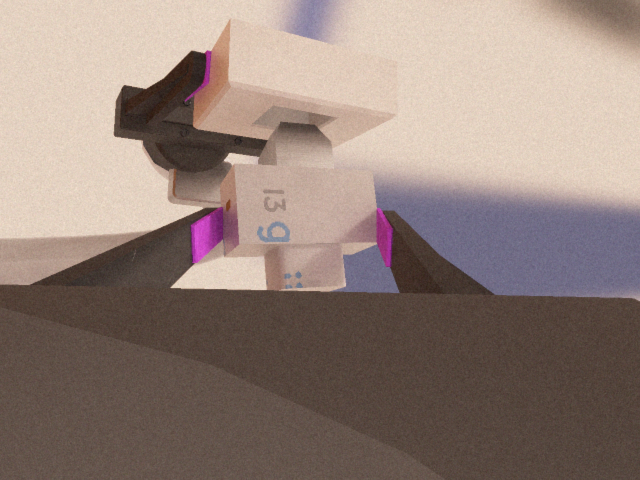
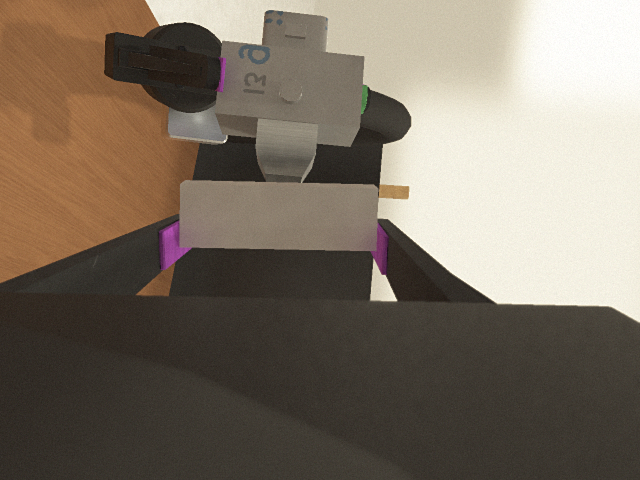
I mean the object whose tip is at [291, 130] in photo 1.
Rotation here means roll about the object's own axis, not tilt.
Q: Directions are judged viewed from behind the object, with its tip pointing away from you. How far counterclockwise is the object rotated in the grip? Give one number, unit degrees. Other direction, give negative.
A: -24
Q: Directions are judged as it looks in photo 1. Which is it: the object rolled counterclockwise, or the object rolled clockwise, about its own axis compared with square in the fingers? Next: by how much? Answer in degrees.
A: 24 degrees clockwise
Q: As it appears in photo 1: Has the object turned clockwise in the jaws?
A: yes
